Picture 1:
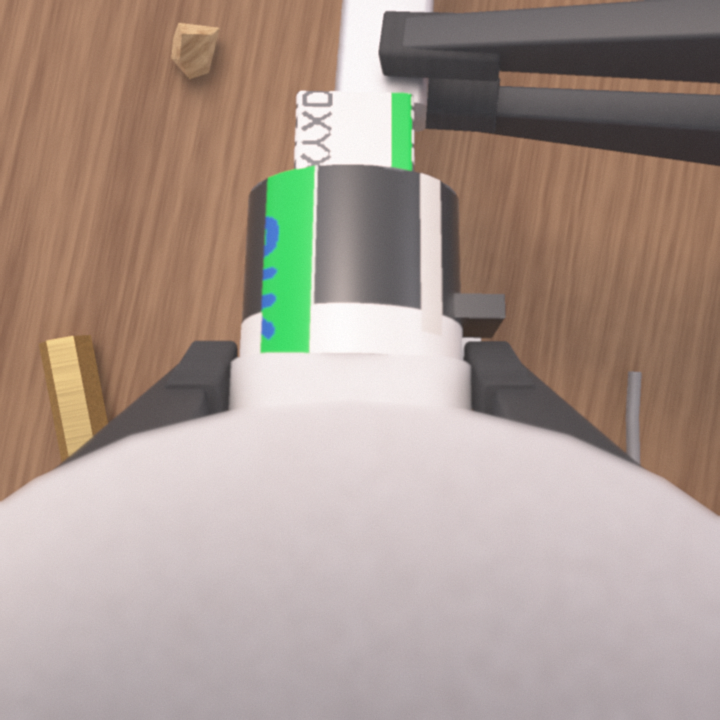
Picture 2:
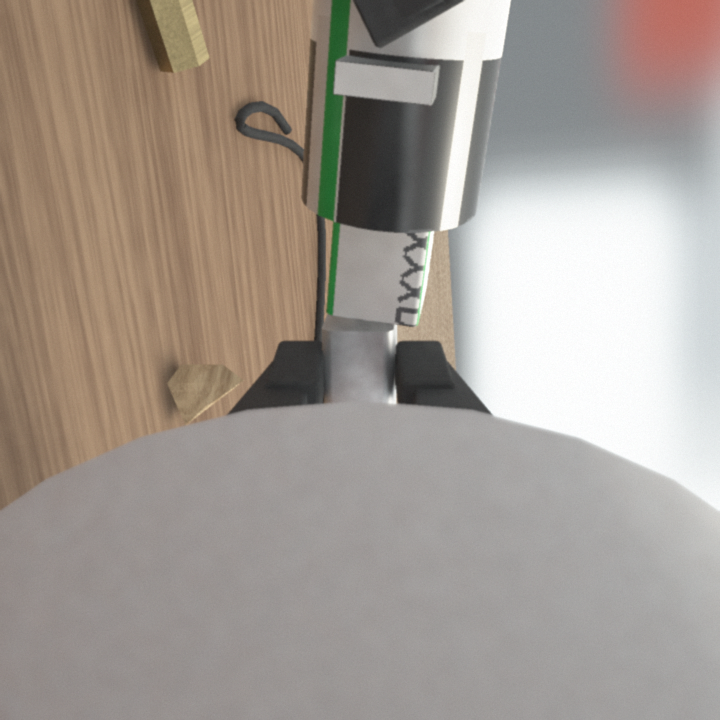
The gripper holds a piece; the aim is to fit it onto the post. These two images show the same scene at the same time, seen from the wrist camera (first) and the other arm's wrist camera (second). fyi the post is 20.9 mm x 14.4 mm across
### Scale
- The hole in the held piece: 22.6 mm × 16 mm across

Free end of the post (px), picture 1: x=380, y=115
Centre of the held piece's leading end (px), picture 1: x=355, y=115
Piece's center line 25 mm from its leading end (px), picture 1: x=353, y=217
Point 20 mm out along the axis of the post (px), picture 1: x=373, y=198
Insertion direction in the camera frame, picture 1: [0.08, -0.99, 0.15]
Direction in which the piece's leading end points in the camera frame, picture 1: [0.01, -0.97, 0.25]
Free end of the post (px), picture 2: x=361, y=314
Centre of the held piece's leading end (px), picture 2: x=378, y=299
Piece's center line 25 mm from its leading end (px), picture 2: x=391, y=183
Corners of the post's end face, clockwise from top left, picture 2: x=333, y=299, x=397, y=300, x=393, y=332, x=320, y=330
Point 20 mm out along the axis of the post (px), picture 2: x=361, y=219
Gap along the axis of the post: 1.8 mm
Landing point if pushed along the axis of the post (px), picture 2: x=378, y=307
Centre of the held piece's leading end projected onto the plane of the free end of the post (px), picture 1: x=355, y=107
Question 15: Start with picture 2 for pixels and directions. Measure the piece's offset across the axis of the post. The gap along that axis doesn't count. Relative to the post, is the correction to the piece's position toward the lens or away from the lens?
Toward the lens
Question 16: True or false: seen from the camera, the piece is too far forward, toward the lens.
False
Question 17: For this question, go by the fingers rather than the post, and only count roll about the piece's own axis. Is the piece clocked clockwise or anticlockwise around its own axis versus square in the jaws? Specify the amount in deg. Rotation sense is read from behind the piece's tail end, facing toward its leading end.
0°
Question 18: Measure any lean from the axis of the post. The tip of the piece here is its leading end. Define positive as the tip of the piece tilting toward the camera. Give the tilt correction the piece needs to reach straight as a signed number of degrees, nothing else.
4
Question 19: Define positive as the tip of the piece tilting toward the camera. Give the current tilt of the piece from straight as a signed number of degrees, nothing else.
-4
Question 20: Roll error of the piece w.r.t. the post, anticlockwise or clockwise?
Clockwise
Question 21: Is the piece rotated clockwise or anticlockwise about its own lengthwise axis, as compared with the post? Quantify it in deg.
4° clockwise
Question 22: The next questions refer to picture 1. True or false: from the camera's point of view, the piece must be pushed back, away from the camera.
True
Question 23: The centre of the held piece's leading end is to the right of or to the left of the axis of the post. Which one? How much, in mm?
5.7 mm left
